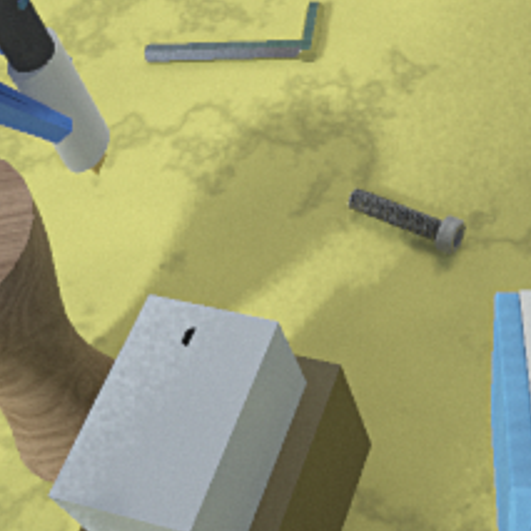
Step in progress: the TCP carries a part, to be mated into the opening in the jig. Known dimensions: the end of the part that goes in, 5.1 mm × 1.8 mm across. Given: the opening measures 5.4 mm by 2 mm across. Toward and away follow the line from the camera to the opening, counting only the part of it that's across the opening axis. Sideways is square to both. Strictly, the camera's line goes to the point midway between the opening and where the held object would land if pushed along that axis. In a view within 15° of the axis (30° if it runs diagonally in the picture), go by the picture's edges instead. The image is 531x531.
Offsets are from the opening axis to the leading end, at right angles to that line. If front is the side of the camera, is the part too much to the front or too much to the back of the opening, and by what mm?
Too much to the front, 3.0 mm.
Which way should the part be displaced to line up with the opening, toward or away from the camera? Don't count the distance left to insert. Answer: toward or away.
away
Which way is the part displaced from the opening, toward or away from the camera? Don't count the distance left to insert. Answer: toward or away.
toward
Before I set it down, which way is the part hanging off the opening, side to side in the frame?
Right
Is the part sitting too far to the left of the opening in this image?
No
